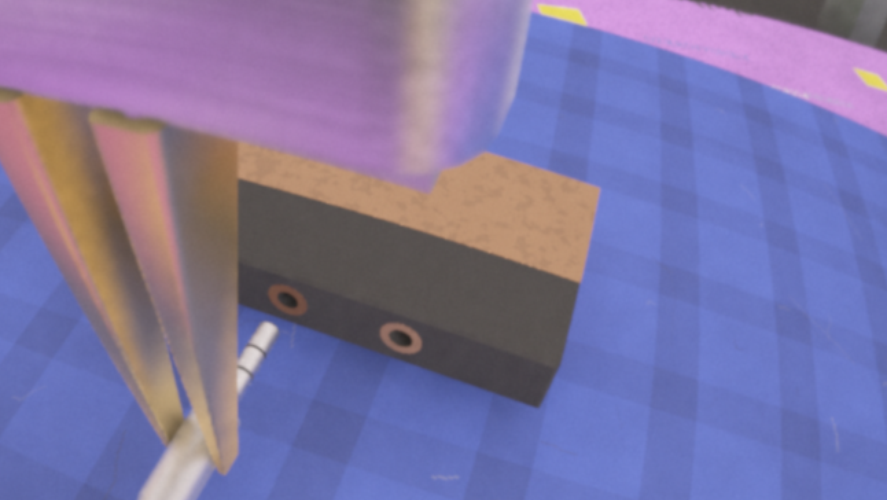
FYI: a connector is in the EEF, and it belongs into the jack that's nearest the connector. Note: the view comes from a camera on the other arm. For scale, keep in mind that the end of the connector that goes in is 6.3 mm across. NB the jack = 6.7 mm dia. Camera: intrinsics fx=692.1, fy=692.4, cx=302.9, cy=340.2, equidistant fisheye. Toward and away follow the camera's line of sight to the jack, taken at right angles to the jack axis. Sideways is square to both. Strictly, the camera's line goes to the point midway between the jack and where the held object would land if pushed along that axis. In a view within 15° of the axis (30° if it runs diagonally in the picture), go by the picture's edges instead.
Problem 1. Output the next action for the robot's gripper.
It's lined up and straight, so guide it straight in.
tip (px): [271, 327]
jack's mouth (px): [287, 300]
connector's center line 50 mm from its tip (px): [179, 477]
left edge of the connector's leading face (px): [264, 323]
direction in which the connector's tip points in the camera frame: [0.42, -0.73, 0.53]
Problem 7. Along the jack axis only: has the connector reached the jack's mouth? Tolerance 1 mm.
no
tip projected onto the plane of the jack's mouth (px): [287, 300]
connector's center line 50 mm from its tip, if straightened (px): [180, 477]
